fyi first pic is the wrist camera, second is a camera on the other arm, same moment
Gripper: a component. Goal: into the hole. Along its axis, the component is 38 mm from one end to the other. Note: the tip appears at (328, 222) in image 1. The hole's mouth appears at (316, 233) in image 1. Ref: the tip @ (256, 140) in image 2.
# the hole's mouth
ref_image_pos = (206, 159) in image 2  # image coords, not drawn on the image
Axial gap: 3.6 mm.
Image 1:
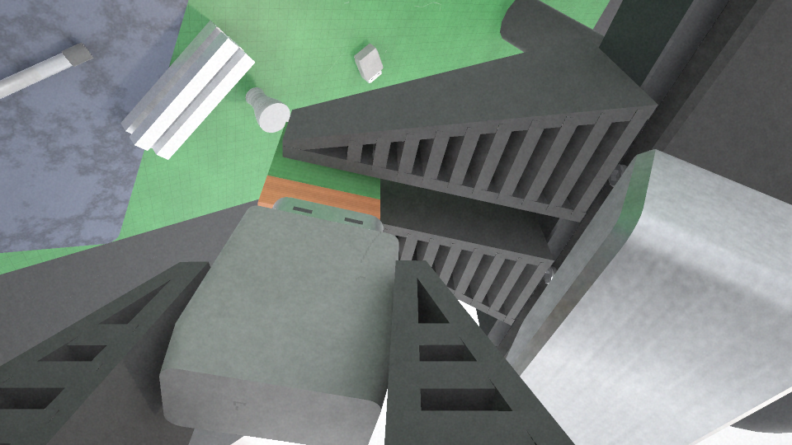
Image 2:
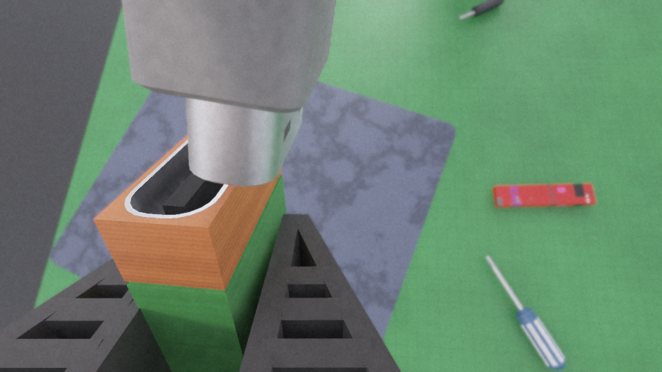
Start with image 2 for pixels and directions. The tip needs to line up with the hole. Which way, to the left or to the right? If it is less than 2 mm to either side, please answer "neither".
left

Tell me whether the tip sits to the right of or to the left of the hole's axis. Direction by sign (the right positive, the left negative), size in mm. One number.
5.7

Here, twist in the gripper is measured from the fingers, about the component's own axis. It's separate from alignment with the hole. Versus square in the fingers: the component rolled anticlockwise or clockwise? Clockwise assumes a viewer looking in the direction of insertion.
clockwise

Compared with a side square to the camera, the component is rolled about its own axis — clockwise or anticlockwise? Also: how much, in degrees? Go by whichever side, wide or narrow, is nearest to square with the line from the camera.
clockwise, 13°

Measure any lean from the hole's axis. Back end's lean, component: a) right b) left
a

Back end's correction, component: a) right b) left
b

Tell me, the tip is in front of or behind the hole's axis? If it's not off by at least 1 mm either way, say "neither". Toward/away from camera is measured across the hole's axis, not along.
in front

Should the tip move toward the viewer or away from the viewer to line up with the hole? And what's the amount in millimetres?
away, 4.4 mm

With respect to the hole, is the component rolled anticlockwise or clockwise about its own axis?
anticlockwise

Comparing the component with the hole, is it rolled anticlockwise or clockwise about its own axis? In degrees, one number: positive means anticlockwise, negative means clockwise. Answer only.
3
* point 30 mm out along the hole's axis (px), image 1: (292, 375)
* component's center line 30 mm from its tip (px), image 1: (288, 355)
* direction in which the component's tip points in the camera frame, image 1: [0.02, -0.55, 0.84]
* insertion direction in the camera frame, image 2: [0.01, 0.84, 0.55]
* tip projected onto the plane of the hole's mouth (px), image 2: (260, 169)
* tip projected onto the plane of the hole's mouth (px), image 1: (330, 209)

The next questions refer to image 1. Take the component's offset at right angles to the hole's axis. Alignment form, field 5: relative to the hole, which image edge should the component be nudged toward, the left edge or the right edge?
Left edge
